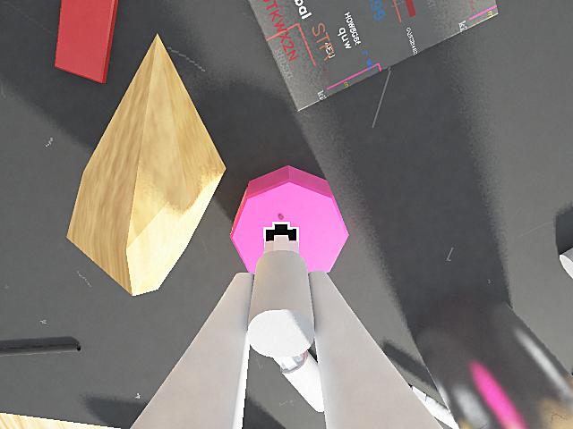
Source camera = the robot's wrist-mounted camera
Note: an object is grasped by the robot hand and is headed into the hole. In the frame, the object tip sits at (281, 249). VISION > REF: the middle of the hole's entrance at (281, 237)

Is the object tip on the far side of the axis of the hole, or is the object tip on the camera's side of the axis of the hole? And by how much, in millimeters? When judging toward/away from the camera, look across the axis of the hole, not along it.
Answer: Camera's side, 0.8 mm
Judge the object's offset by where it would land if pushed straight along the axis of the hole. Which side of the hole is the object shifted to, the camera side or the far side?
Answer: The camera side, 0.8 mm.
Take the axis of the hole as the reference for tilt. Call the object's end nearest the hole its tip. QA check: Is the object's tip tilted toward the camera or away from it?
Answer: The tip is tilted 2° away from the camera.
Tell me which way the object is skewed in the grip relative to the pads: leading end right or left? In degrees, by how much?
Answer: Right, 1°
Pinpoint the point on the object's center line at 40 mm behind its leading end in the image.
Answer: (281, 317)
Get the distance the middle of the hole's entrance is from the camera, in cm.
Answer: 14.2 cm
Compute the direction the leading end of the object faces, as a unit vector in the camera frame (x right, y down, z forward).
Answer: [-0.01, -0.34, 0.94]
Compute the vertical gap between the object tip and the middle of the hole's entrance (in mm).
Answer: 11.4 mm
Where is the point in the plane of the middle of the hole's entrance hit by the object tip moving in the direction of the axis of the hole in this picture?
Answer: (281, 235)
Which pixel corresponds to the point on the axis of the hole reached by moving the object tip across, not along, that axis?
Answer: (281, 250)
